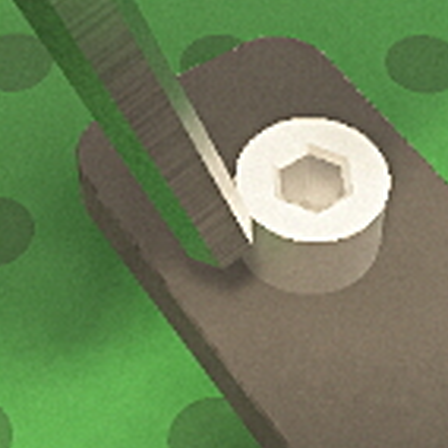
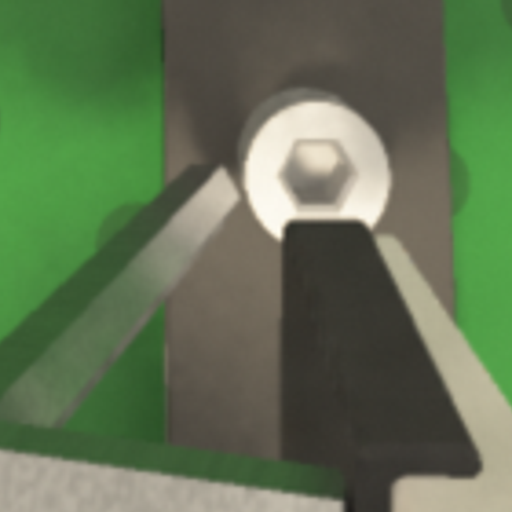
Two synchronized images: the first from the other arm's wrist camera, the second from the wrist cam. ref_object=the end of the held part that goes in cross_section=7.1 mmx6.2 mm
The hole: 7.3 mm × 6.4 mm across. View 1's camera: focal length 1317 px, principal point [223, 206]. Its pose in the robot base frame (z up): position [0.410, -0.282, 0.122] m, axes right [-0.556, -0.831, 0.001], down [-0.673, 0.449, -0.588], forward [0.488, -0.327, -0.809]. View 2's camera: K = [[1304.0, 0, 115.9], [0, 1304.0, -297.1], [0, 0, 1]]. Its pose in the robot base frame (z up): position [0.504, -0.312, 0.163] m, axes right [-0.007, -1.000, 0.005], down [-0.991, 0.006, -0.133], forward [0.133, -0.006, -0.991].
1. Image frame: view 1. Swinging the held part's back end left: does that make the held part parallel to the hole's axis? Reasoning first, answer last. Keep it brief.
Tip at [221, 236]
30 mm back along its center line: [125, 80]
If it were straight, that would be at [220, 15]
The difference has a component of 89.8 px left
At about 13.01 px/mm, that's 89.8 / 13.01 = 6.9 mm
Its back end leans asin(6.9 / 30) = 13° that way, so its tip points right
Answer: No
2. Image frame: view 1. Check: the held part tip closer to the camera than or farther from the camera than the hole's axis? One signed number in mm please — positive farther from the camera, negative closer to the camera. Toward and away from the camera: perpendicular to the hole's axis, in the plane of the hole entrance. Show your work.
View 1: tip at [221, 236], hole at [312, 177]
View 2: tip at [207, 193], hole at [317, 176]
Let g be the gap along the axis, d the offset away from view 1's camera, and s the offset to the right in view 1
s ≈ -8.7 mm
In view 1 it looks -6.4 mm out along the axis: 0.61 g + 0.79 d + 0.04 s = -6.4
In view 2 it looks -10.7 mm across the axis (right is positive): 0.95 d + 0.31 s = -10.7
Solving: g = 1.0 mm, d = -8.4 mm
Answer: -8.4
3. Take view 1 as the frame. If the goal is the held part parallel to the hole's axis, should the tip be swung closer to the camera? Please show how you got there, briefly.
Tip at [221, 236]
30 mm back along its center line: [125, 80]
If it were straight, that would be at [220, 15]
The difference has a component of 57.5 px closer to the camera
At about 9.74 px/mm, that's 57.5 / 9.74 = 5.9 mm
Its back end leans asin(5.9 / 30) = 11° that way, so its tip points farther from the camera
Answer: Yes
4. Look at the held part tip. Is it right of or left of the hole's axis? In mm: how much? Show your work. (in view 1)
Tip at [221, 236], hole at [312, 177]
Gap along the axis ≈ 1.1 mm
Pushed straight in, it lands at [221, 243]
Its miss has a component of 88.0 px left
Scale that way ≈ 10.17 px/mm
Offset = 88.0 / 10.17 = 8.7 mm
Answer: 8.7 mm left
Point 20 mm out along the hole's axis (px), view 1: [325, 39]
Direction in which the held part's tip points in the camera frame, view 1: [0.24, 0.41, 0.88]
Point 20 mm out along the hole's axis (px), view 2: [351, 224]
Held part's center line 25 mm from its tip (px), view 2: [142, 264]
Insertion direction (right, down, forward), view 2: [0.00, 0.13, 0.99]
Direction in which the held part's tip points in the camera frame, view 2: [0.30, 0.11, 0.95]
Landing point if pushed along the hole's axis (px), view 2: [206, 191]
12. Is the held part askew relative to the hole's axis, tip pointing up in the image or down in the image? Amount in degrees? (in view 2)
1° up
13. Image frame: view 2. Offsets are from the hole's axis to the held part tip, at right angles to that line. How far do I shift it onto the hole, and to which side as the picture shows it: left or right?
12.0 mm to the right
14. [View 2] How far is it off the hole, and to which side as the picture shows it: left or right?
12.0 mm to the left
